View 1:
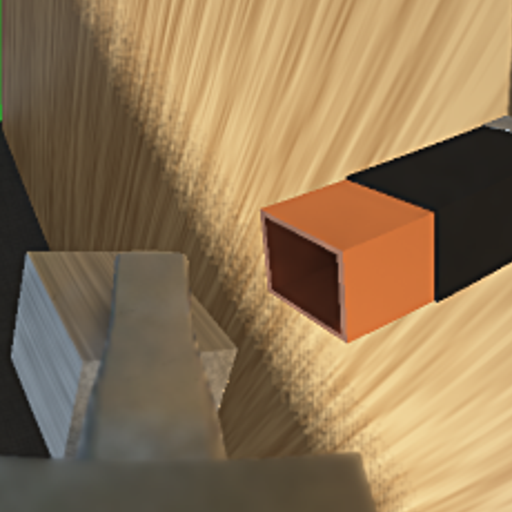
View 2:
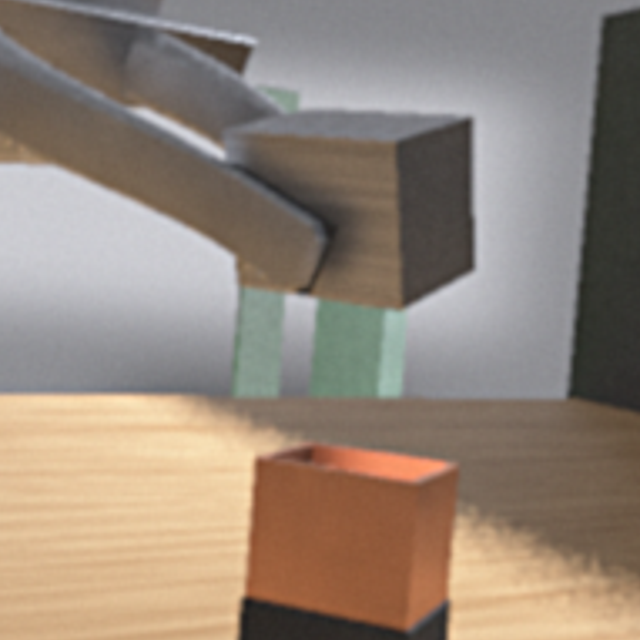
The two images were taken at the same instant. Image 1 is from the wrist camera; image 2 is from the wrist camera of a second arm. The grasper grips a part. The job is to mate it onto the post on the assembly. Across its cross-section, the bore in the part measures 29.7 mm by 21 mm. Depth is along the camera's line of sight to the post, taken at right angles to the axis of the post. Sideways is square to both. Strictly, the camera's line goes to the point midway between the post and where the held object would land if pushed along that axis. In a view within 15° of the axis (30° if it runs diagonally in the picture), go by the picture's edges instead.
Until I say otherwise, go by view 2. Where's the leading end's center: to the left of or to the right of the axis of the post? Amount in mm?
2.7 mm left
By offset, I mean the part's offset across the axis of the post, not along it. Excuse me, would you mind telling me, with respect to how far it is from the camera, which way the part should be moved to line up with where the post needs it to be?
Nearer the camera
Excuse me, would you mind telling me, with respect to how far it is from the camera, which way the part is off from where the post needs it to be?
Too far from the camera
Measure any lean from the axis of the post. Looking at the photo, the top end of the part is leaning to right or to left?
left
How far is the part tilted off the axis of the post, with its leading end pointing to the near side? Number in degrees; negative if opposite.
-15
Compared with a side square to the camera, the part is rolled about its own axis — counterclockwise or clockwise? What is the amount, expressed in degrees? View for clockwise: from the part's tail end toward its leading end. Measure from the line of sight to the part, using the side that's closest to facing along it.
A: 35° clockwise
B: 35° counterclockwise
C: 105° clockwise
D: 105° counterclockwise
A
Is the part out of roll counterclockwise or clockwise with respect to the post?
clockwise
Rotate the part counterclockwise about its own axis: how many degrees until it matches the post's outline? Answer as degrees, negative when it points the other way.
10
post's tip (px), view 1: (301, 273)
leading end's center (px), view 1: (180, 349)
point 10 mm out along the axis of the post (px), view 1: (259, 289)
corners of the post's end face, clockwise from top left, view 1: (259, 209), (342, 251), (347, 343), (267, 291)
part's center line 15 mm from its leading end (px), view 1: (104, 355)
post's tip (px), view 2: (358, 460)
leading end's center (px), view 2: (356, 279)
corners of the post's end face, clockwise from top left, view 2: (254, 456), (307, 441), (459, 464), (418, 482)
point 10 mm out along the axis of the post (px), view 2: (363, 401)
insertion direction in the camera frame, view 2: [-0.08, 0.99, 0.08]
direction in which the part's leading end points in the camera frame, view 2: [0.05, 0.94, 0.34]
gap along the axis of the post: 30.1 mm
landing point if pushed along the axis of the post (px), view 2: (343, 454)
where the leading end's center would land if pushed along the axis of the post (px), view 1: (315, 296)
